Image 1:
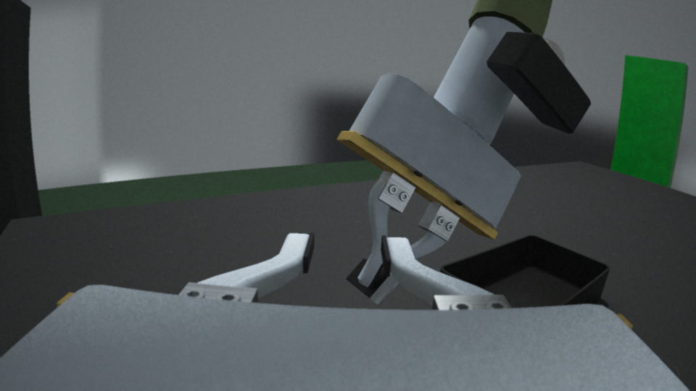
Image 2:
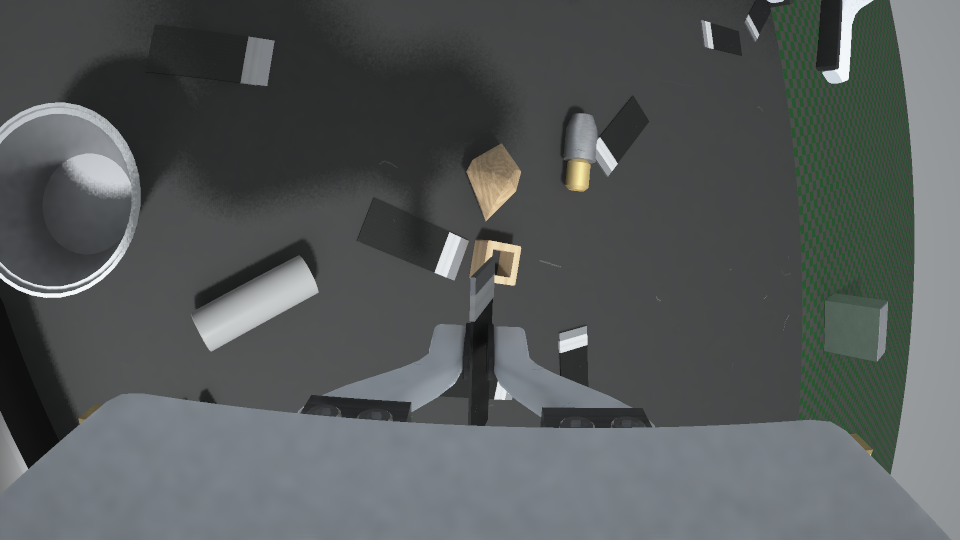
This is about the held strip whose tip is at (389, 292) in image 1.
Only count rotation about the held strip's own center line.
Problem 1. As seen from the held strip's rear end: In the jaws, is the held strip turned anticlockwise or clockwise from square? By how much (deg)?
Anticlockwise, 14.2°

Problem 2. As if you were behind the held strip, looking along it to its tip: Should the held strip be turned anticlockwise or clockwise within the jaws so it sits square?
Clockwise
